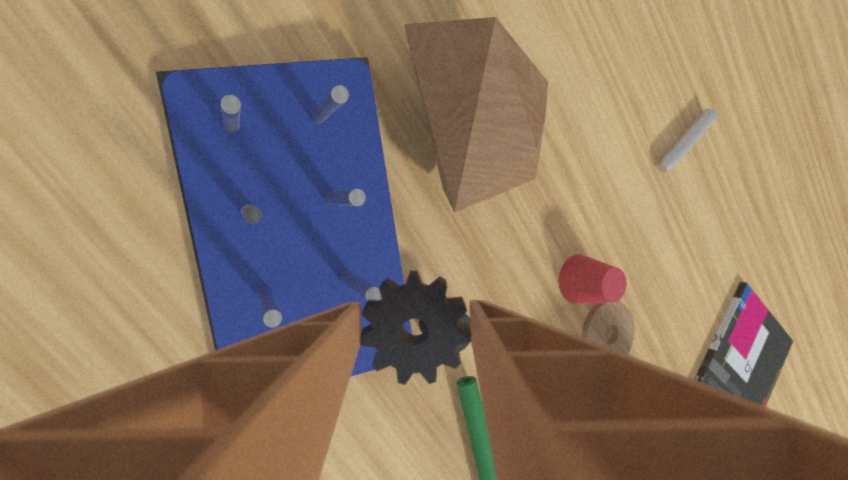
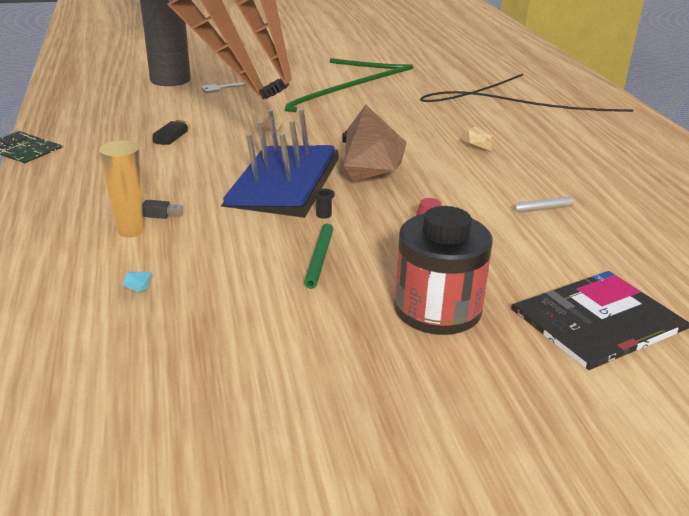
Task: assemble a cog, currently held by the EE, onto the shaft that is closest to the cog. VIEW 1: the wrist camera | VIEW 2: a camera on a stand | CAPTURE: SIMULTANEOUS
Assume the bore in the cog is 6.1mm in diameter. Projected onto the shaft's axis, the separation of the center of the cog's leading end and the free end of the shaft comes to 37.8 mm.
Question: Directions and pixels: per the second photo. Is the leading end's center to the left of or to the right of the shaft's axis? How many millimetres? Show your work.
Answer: Leading end at [276, 91], shaft at [282, 134]
Gap along the axis ≈ 37.8 mm
Pushed straight on, it lands at [282, 134]
Its miss has a component of 0.4 px to the right
Scale that way ≈ 1.16 px/mm
Offset = 0.4 / 1.16 = 0.3 mm
=> right, 0.3 mm
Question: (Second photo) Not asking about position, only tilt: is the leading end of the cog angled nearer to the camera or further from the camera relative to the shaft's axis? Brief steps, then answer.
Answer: If it were straight, the cog would be seen about 73° from end-on
It's seen about 81° from end-on
Its rear end leans 81 - 73 = 8° further from the camera, so its leading end points nearer to the camera
=> nearer
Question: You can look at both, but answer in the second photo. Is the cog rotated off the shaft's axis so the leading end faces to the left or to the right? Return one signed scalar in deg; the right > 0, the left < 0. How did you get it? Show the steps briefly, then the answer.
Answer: Leading end at [276, 91]
10 mm back along its center line: [270, 81]
If it were straight, that would be at [274, 80]
The difference has a component of 4.1 px to the left
At about 1.2 px/mm, that's 4.1 / 1.2 = 3.4 mm
Its rear end leans asin(3.4 / 10) = 20° that way, so its leading end points to the right
=> +20
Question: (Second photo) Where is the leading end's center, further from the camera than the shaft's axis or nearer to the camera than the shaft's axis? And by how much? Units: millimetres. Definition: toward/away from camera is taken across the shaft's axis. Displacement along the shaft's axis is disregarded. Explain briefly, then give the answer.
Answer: The second photo: leading end at [276, 91], shaft at [282, 134]
The first photo: leading end at [415, 322], shaft at [373, 295]
Let g be the gap along the axis, d the offset away from the second photo's camera, and s the offset to the right in the second photo
s ≈ 0.3 mm
In the second photo it looks 35.4 mm out along the axis: 0.94 g + 0.35 d = 35.4
In the first photo it looks 12.0 mm out along the axis: 0.31 g - 0.87 d + 0.39 s = 12.0
Solving: g = 37.7 mm, d = -0.2 mm
=> nearer, 0.2 mm
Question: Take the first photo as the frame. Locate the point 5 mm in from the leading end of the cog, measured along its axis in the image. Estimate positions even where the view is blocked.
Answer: [415, 329]
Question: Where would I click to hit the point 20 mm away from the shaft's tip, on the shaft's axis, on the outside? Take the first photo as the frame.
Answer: [392, 308]
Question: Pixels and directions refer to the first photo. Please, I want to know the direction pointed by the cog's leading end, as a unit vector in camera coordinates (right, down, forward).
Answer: [0.01, -0.13, 0.99]
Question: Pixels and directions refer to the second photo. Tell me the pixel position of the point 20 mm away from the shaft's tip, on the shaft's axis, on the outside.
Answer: [278, 112]
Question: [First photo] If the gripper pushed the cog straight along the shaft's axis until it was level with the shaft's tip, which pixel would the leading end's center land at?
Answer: [375, 295]
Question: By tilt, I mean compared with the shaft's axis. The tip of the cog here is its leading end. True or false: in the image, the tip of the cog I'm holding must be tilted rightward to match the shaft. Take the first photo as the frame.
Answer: False
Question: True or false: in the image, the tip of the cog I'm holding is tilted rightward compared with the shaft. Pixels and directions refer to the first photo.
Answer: True
